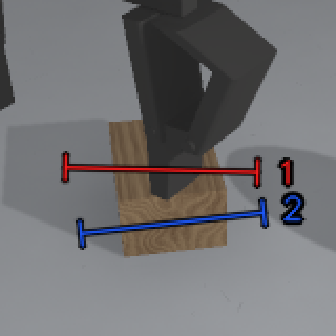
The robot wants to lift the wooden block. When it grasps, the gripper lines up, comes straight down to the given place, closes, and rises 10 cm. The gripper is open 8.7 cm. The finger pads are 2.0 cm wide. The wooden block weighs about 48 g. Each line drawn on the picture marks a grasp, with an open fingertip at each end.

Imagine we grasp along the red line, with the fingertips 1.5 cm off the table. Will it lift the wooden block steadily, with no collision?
Yes
